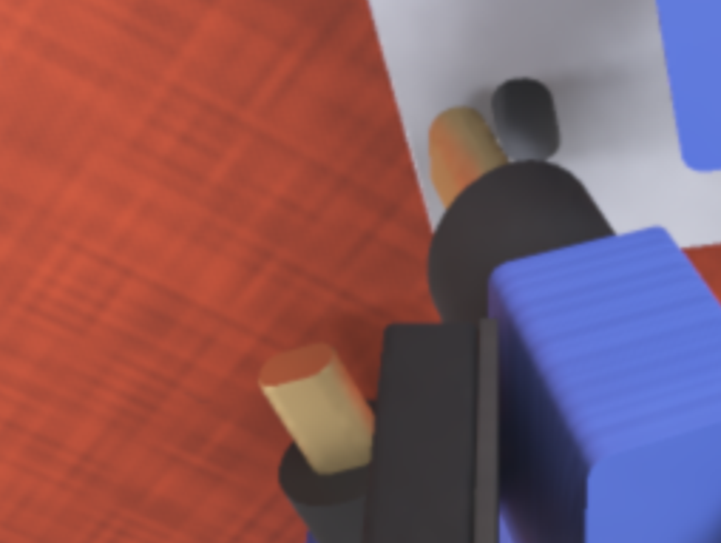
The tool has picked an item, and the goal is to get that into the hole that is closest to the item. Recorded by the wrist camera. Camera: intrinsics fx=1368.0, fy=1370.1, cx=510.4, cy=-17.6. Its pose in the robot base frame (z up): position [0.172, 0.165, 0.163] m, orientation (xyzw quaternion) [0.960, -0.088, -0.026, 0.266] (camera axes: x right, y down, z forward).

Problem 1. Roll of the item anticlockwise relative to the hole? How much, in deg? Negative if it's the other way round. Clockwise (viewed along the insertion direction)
-10
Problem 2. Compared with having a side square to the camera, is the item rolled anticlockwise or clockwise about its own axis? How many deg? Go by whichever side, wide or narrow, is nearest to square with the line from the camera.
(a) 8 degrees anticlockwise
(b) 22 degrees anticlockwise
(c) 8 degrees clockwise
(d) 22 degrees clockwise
d
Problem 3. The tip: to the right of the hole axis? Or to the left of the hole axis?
Left
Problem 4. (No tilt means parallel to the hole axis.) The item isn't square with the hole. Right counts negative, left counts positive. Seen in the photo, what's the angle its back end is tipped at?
-20°
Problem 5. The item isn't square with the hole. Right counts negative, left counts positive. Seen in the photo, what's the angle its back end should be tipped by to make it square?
20°
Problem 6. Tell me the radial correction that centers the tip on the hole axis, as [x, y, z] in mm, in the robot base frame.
[7.4, 0.6, 0.0]
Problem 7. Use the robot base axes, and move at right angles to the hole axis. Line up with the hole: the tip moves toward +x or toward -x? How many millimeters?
7.4 mm +x
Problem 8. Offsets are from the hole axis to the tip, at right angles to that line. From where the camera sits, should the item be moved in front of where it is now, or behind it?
in front
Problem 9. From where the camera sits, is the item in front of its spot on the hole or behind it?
behind
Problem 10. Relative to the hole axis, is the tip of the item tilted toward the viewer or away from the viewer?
Away
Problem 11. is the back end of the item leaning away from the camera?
no
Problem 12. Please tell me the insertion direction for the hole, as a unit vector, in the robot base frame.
[0.00, 0.00, -1.00]
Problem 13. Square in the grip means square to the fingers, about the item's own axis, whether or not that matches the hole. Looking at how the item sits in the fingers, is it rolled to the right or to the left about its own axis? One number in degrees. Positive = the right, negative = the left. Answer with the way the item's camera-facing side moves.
0
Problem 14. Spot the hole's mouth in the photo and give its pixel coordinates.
(526, 121)
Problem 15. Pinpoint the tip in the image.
(455, 147)
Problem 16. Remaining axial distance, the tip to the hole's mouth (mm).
1.9 mm
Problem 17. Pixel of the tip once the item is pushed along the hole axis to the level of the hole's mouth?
(456, 136)
